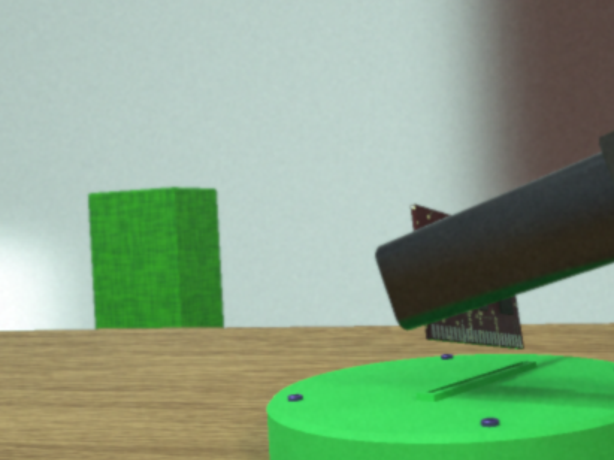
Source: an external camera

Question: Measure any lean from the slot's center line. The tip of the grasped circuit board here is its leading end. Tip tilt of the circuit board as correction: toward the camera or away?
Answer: As correction, the tip should be tilted 17° away from the camera.
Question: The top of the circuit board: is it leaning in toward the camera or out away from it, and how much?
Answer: Out away from the camera, 17 degrees
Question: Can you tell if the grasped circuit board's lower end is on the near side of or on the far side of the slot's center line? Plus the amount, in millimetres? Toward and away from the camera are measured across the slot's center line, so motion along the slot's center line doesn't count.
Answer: Unclear from this view: probably between 8.0 mm to the near side and 2.0 mm to the far side. A closer look or another angle would help.
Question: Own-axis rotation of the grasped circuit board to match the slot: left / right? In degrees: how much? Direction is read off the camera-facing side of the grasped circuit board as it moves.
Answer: 2° left
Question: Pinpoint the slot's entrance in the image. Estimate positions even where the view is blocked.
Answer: [480, 375]
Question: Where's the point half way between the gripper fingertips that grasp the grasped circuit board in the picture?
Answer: [462, 267]
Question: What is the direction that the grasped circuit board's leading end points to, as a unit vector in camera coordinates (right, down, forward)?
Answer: [0.12, 0.95, -0.30]
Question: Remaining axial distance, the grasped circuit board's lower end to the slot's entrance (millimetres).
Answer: 8.9 mm
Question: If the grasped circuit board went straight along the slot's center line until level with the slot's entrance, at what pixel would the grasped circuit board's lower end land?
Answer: [480, 376]
